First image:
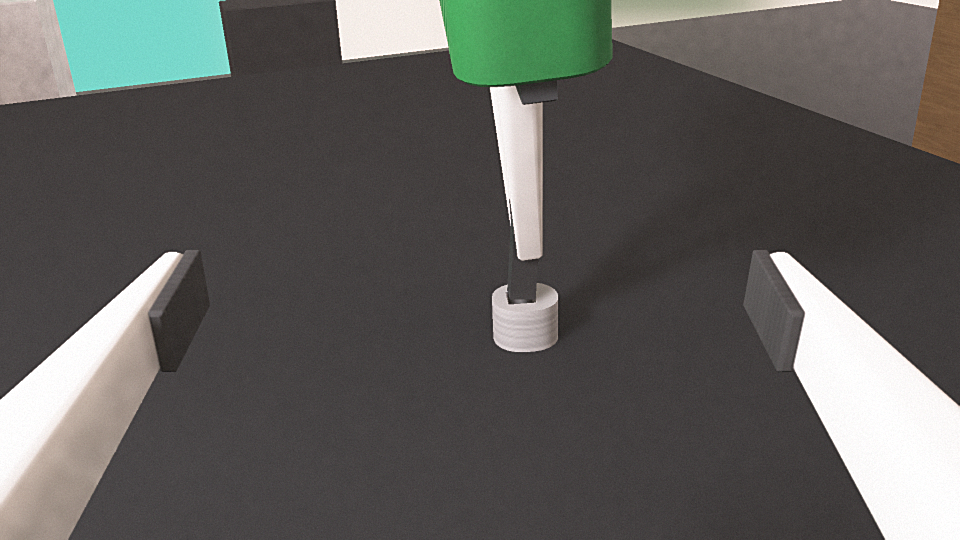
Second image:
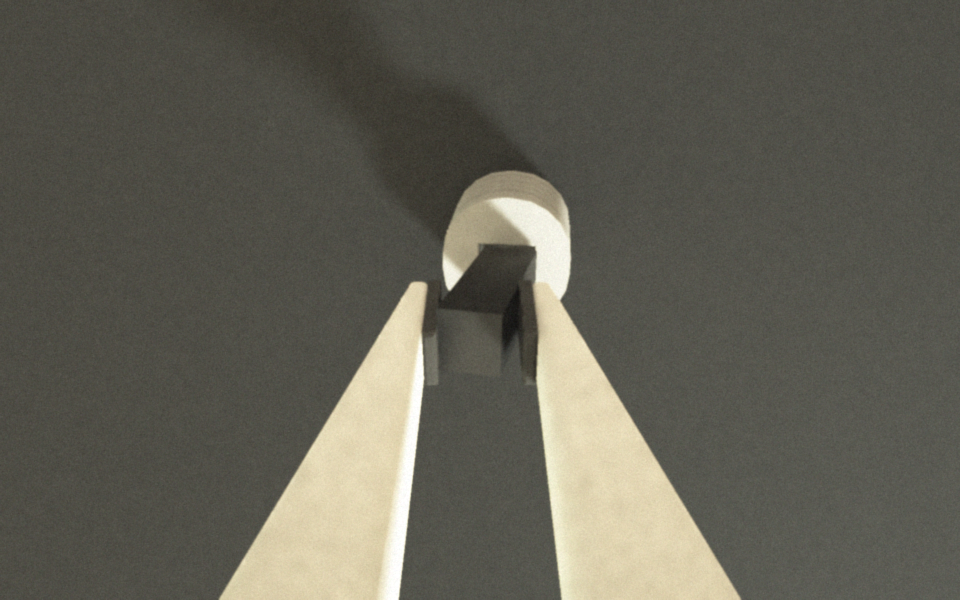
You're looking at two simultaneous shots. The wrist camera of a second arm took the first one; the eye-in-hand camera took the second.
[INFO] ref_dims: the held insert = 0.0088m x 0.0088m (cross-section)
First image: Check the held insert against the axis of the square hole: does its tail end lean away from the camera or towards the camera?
away
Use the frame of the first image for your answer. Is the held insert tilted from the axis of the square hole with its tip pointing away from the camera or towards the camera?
towards
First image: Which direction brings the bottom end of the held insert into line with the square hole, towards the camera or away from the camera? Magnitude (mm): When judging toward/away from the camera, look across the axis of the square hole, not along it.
0.7 mm away
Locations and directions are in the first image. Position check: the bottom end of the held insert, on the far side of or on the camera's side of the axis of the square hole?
camera's side
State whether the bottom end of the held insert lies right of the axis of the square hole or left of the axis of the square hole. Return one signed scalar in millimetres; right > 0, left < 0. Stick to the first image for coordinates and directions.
0.1
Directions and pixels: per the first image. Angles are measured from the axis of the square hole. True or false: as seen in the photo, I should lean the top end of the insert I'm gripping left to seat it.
True
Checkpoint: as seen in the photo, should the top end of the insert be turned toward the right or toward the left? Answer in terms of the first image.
left
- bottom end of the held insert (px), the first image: (521, 295)
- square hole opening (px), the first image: (520, 296)
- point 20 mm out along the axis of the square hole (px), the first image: (519, 244)
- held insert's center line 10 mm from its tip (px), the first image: (522, 267)
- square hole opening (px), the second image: (505, 271)
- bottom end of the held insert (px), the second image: (509, 273)
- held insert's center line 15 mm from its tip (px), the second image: (491, 304)
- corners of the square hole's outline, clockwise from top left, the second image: (478, 244), (534, 246), (532, 297), (478, 295)
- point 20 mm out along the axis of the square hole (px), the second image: (496, 326)
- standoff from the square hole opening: 1.1 mm
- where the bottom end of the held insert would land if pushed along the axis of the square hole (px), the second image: (510, 271)
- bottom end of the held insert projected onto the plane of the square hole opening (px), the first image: (521, 297)
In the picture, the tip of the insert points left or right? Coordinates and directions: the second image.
right
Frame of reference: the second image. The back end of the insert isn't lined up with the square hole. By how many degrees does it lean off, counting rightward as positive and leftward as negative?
-8°
